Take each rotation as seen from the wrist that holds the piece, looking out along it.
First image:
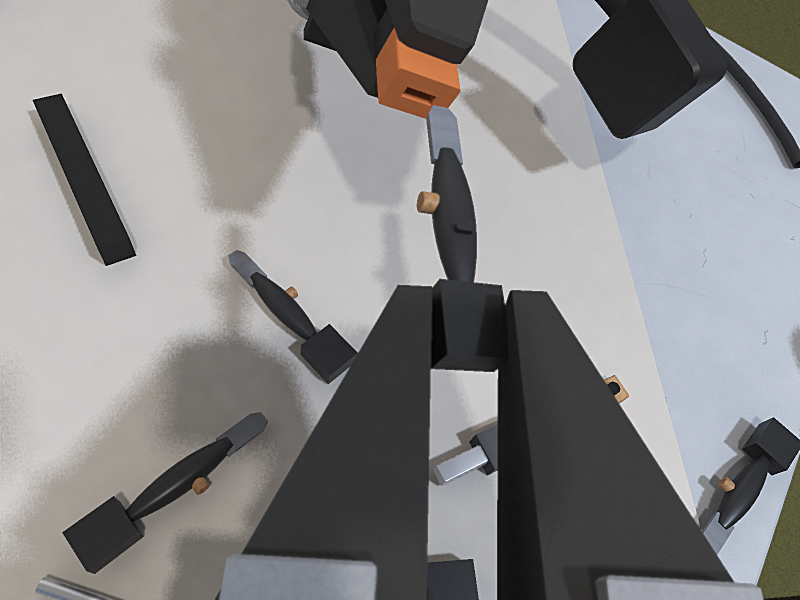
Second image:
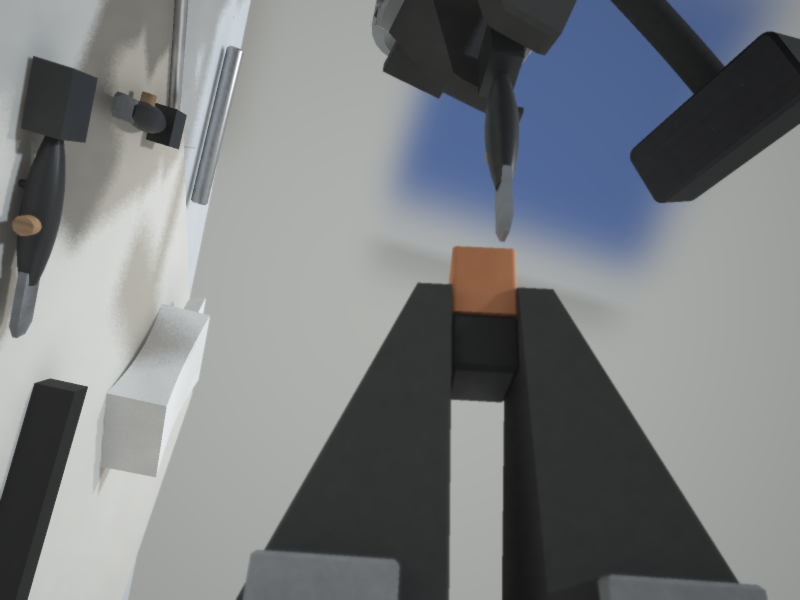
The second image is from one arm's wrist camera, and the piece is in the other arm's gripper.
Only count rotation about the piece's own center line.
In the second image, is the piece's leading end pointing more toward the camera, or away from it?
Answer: toward

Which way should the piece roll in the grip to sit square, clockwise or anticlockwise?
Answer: anticlockwise

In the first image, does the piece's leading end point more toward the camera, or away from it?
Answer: away
